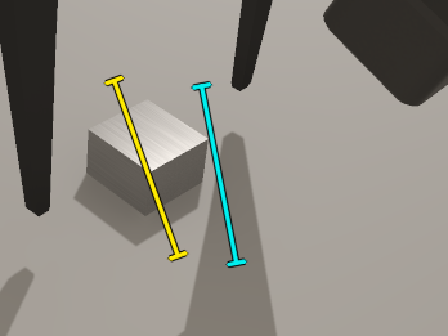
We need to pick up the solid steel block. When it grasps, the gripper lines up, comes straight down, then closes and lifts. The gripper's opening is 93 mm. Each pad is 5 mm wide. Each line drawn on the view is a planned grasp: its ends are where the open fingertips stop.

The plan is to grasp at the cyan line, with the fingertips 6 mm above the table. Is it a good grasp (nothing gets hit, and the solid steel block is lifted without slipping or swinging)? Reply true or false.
false
